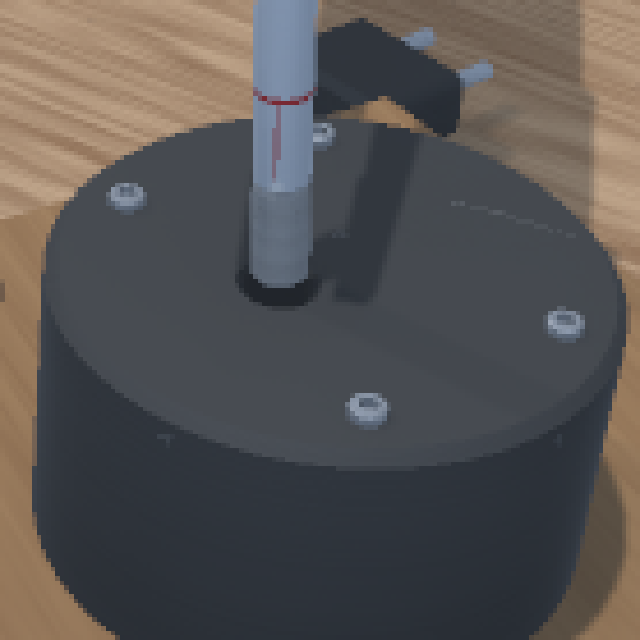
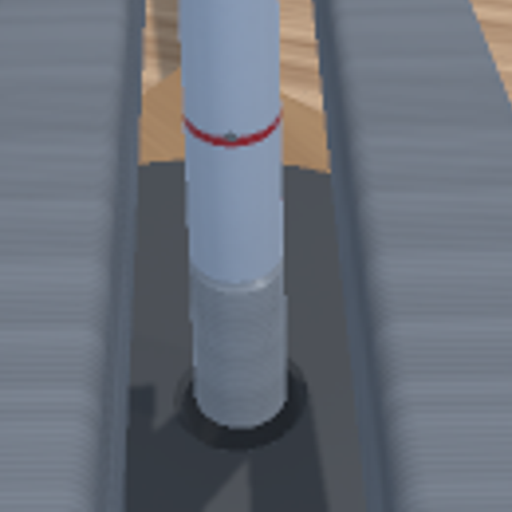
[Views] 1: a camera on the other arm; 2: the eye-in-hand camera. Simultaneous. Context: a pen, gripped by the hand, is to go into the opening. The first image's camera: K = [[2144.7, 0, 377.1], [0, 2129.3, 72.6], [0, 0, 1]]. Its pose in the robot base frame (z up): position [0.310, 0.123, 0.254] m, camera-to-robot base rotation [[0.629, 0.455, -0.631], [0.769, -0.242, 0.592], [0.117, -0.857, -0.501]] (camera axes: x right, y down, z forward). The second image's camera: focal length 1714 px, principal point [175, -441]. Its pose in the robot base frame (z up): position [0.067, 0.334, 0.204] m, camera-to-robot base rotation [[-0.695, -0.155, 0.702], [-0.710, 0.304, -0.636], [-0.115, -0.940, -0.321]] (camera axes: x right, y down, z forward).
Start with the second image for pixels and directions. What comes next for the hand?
Swing the pen's rear end 4° left, pivoting on its bottom. Move the pen 0.9 mm farther from the camera. Then slide it straight in.
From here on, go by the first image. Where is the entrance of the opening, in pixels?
[279, 282]
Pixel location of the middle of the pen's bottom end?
[280, 276]
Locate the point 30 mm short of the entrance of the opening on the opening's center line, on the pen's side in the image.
[303, 75]
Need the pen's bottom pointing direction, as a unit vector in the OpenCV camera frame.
[-0.04, 0.87, 0.49]
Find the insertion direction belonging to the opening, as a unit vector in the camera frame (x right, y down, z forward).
[-0.12, 0.86, 0.50]
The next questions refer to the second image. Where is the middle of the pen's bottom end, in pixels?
[241, 401]
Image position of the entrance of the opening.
[240, 395]
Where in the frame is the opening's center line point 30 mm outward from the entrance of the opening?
[198, 75]
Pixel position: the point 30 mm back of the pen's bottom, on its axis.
[231, 77]
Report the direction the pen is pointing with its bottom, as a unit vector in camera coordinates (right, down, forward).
[0.04, 0.94, 0.33]
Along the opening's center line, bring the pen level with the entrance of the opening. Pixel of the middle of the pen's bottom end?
[241, 404]
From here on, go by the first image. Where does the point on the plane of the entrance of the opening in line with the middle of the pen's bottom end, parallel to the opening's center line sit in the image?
[279, 278]
